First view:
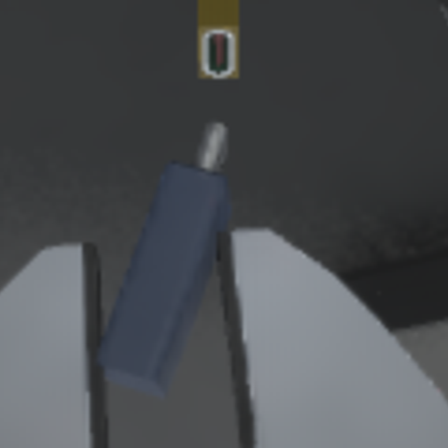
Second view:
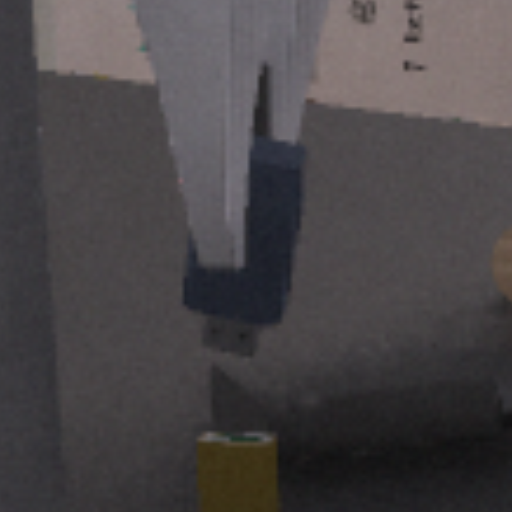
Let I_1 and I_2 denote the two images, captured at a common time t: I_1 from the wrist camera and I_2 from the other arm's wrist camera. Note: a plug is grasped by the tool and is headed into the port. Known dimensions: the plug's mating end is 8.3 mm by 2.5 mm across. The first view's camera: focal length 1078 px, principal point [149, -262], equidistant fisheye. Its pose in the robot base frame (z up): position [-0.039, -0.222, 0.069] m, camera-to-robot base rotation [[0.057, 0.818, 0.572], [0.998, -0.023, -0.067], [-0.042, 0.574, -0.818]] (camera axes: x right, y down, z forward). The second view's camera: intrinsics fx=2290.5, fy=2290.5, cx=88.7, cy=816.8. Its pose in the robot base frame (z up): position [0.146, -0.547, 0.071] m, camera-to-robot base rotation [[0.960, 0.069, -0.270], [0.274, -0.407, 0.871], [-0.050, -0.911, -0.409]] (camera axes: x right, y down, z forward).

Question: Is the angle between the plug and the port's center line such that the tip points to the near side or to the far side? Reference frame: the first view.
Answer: near side
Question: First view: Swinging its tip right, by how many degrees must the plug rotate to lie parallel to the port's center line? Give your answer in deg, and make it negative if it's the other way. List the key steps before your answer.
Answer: Tip at [218, 134]
30 mm back along its center line: [136, 366]
If it were straight, that would be at [217, 363]
The difference has a component of 82.8 px left
At about 9.41 px/mm, that's 82.8 / 9.41 = 8.8 mm
Its back end leans asin(8.8 / 30) = 17° that way, so its tip points right
So: -17
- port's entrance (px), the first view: [218, 53]
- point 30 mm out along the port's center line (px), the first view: [218, 259]
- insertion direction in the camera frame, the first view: [0.04, -0.57, 0.82]
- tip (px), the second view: [228, 348]
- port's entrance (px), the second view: [237, 438]
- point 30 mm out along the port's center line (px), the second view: [232, 231]
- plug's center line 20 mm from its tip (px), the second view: [245, 225]
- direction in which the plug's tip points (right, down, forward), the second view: [-0.07, 0.71, 0.70]
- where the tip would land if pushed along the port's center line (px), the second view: [230, 438]
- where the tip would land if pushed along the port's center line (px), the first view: [218, 49]
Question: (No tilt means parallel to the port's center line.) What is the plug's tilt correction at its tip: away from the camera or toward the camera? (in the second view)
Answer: The tip needs 20° toward the camera.
